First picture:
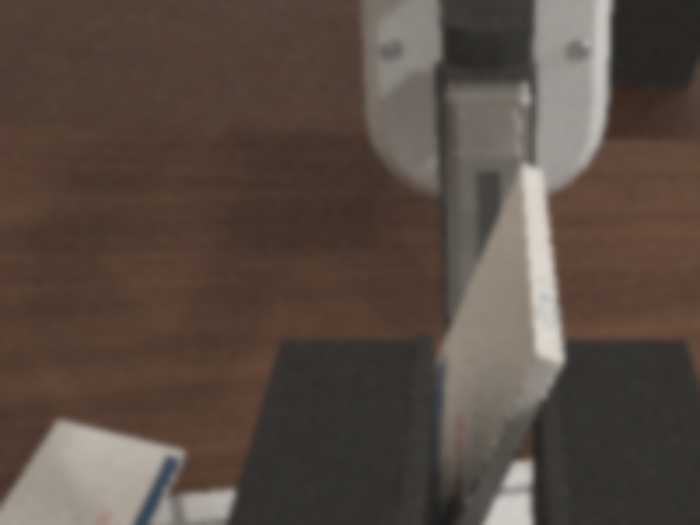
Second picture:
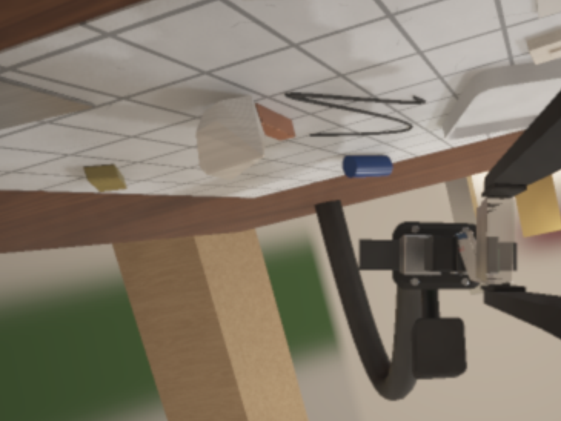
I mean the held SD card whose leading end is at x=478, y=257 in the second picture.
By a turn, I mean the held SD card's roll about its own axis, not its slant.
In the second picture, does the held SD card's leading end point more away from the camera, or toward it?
toward
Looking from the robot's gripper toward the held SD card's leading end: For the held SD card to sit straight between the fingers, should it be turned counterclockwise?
yes
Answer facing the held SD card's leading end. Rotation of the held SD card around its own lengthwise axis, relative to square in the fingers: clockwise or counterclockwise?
counterclockwise
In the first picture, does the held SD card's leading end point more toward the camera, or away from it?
away
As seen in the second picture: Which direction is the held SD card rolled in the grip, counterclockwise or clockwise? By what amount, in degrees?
counterclockwise, 21 deg
